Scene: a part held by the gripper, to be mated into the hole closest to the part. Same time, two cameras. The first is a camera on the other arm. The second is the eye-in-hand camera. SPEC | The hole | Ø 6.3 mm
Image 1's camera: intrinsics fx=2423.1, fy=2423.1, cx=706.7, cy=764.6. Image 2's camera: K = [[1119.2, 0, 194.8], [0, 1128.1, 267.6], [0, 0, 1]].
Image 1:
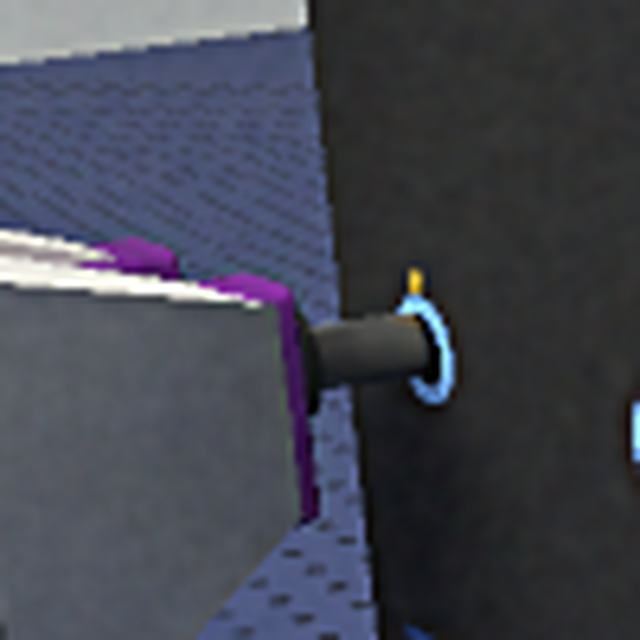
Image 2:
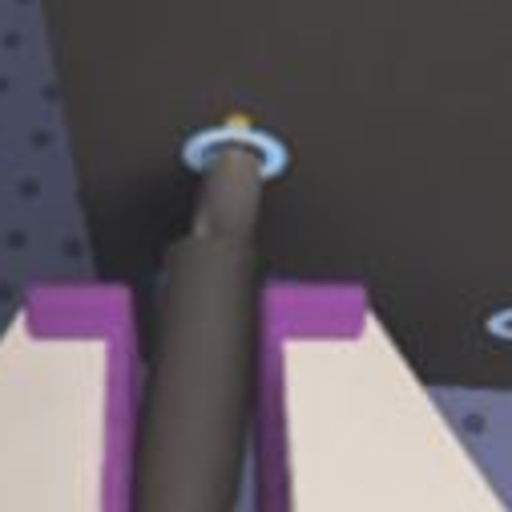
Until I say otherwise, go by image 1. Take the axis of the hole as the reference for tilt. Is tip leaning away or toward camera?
toward
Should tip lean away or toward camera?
away
